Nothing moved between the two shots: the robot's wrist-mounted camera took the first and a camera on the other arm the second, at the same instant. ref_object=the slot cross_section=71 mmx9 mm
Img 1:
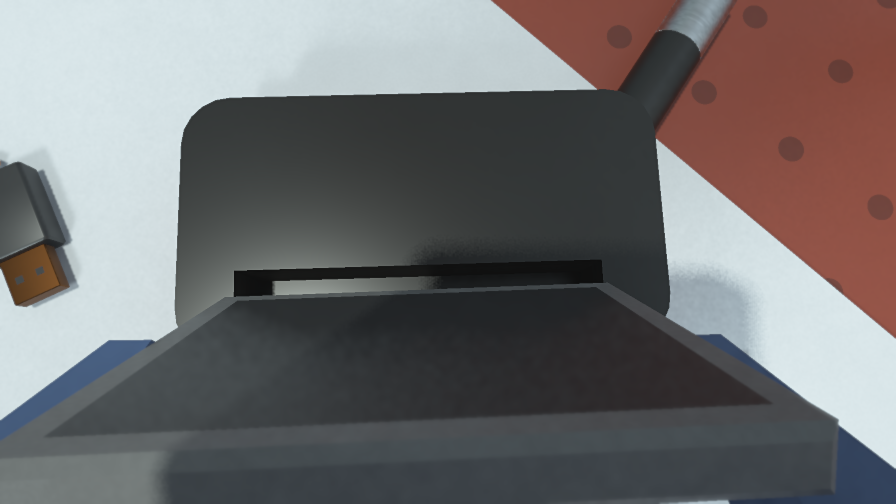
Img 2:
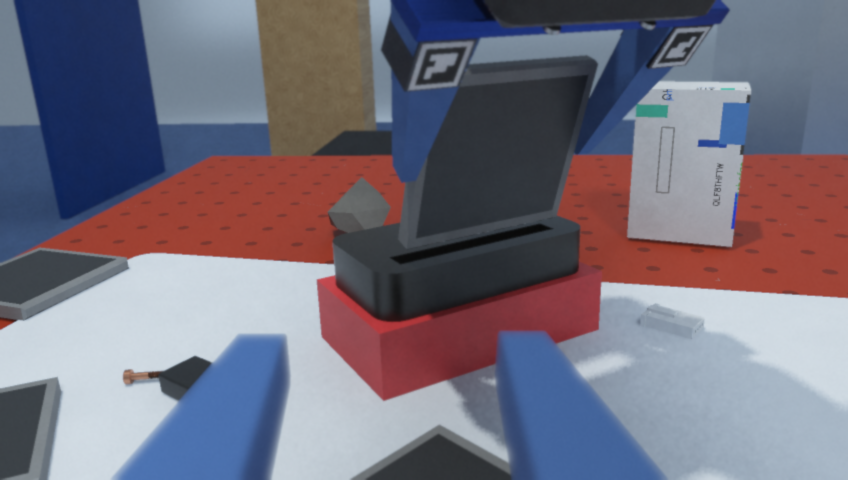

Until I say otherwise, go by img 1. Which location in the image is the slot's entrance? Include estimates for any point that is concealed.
x=420, y=288

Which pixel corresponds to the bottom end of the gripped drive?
x=419, y=306

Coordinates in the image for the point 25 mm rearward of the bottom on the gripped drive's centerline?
x=418, y=343

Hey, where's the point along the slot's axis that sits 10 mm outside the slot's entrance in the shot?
x=419, y=281

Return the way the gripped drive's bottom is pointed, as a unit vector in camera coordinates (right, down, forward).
[-0.04, -0.13, 0.99]

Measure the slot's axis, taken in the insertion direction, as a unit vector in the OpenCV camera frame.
[-0.02, 0.17, 0.99]

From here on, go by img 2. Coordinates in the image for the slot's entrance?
x=475, y=242

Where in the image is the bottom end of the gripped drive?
x=480, y=230

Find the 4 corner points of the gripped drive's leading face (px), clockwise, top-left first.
x=402, y=243, x=545, y=213, x=551, y=218, x=407, y=249

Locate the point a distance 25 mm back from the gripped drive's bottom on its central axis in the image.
x=492, y=172

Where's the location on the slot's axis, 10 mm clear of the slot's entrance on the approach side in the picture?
x=475, y=217

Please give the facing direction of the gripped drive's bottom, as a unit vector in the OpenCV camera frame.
[-0.12, 0.82, 0.55]

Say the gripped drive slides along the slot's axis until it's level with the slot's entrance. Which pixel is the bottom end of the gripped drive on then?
x=481, y=245

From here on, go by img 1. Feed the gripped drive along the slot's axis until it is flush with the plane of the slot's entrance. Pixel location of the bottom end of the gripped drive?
x=420, y=308

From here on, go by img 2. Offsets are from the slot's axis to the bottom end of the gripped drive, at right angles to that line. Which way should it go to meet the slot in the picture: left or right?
Left

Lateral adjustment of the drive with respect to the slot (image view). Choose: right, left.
Left

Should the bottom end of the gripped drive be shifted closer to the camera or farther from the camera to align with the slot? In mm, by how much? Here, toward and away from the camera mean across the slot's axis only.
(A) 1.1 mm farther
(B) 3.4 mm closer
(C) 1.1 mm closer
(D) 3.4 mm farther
D

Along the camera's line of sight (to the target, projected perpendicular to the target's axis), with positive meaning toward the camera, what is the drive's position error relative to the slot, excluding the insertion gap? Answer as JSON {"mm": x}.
{"mm": 3.4}

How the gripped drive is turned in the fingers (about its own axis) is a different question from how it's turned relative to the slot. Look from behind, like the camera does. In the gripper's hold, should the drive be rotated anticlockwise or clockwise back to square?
It should be rotated clockwise by 2 degrees.

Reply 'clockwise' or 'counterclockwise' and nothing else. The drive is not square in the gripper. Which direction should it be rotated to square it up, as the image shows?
clockwise

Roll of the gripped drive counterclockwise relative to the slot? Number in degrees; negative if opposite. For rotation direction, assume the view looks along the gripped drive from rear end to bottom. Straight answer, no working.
0

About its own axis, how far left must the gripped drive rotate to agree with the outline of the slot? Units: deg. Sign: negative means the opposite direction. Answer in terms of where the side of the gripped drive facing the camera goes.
0

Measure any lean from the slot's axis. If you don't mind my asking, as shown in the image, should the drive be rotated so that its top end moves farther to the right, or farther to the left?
Its top end should move 10° farther to the left.

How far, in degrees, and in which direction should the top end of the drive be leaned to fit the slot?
10° to the left

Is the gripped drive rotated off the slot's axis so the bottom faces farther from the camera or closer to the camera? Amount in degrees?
14° farther
